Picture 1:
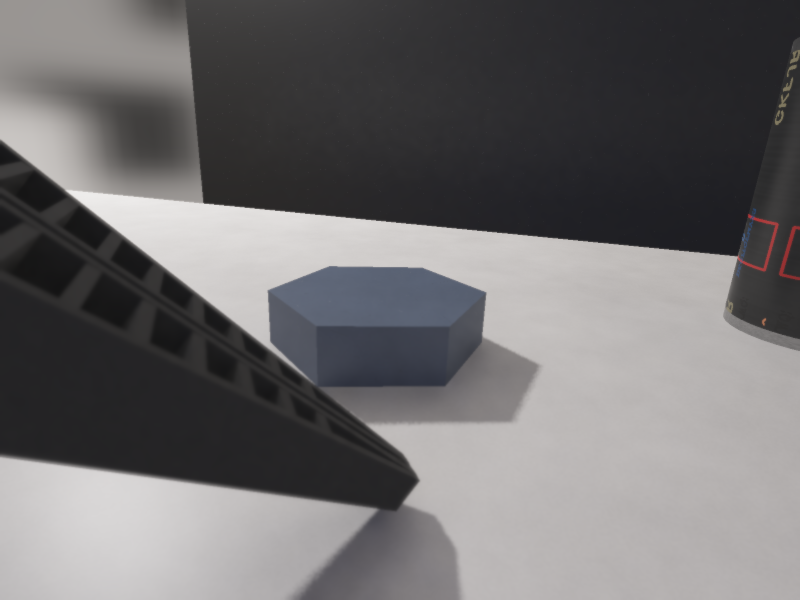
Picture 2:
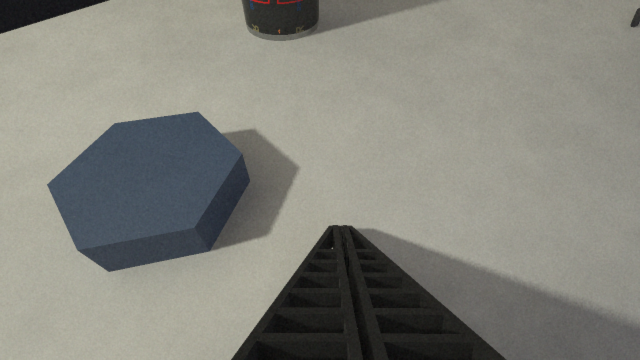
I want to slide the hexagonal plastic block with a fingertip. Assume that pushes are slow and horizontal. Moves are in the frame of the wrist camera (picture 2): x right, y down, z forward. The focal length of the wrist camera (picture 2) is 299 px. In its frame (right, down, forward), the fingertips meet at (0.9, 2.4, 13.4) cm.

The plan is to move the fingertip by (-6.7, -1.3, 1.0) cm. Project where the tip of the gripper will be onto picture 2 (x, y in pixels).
(199, 204)

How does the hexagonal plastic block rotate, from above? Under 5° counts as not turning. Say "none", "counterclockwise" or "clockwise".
none

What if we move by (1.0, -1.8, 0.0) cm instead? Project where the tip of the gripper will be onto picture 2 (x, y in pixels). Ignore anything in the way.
(363, 194)

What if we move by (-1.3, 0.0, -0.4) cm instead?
(312, 235)
